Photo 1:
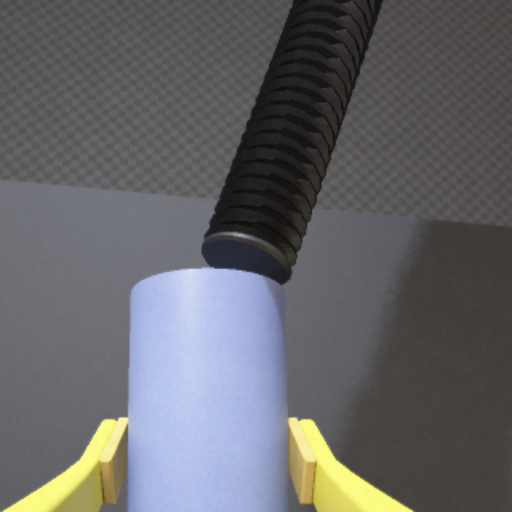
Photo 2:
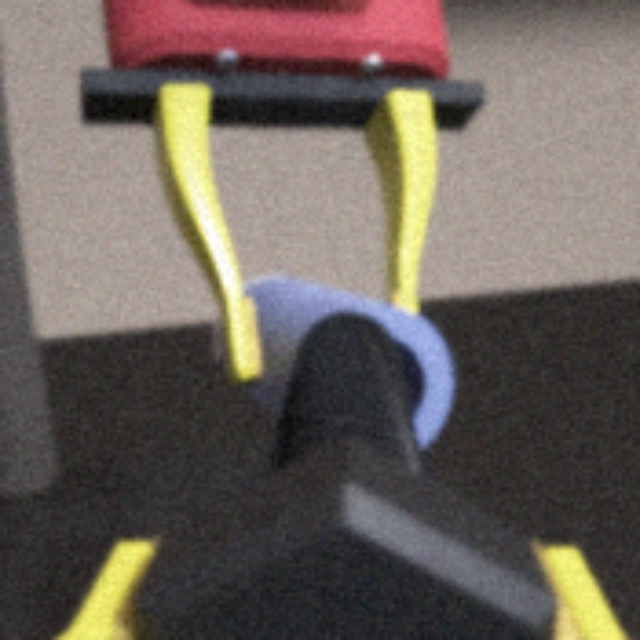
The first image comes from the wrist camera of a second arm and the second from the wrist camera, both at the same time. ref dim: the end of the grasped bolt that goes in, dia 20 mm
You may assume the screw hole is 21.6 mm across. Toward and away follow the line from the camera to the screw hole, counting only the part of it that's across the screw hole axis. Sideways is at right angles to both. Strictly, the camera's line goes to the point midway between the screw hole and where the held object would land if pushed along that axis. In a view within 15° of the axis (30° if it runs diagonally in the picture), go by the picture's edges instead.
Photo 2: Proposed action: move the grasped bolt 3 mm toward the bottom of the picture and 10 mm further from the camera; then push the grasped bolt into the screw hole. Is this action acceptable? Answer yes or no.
No. Swing the grasped bolt's tail end 12° toward the top of the picture and 15° further from the camera, pivoting on its tip. Then make that move, and guide it straight in.
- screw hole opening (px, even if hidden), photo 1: [207, 298]
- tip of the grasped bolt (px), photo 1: [244, 266]
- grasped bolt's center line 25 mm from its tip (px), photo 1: [280, 164]
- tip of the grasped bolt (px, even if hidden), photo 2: [347, 360]
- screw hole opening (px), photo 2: [376, 389]
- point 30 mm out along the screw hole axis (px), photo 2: [438, 421]
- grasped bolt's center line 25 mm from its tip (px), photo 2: [347, 394]
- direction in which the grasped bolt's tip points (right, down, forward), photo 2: [0.02, -0.35, 0.94]
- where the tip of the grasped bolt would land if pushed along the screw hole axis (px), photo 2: [340, 356]
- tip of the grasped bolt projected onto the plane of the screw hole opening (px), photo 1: [244, 287]
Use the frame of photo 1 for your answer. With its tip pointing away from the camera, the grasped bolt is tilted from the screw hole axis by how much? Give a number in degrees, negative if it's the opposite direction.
-5
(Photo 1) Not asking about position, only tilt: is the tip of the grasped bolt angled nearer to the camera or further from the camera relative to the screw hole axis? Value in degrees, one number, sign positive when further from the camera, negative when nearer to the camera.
-5
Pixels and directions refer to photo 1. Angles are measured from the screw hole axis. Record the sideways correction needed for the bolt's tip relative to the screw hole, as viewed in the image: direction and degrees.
Right, 19°
